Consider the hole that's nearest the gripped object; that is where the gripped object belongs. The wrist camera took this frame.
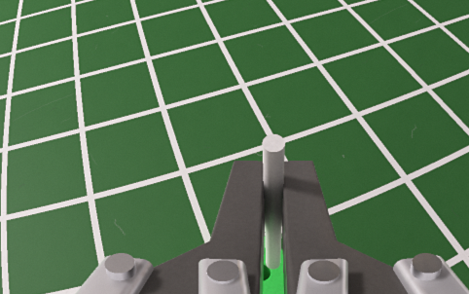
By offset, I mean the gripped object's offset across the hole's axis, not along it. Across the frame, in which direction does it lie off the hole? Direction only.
right
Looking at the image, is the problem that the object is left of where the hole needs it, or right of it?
It's right of it.
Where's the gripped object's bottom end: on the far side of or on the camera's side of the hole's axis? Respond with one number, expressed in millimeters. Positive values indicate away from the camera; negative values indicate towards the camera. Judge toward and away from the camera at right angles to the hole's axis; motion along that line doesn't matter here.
0
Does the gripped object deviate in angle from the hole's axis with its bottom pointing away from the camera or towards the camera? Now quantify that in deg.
Away, 4°
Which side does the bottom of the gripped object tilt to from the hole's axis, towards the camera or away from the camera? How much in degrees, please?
Away, 4°
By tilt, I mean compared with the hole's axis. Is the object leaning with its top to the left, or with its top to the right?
Top to the right
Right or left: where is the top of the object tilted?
right
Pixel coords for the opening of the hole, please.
(261, 272)
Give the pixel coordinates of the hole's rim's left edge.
(251, 273)
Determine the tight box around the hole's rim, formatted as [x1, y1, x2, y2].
[251, 264, 270, 280]
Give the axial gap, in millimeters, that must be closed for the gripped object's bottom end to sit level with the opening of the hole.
7 mm
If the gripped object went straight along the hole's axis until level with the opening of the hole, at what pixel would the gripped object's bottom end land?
(273, 272)
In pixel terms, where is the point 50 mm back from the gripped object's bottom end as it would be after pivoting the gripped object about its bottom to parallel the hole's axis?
(264, 150)
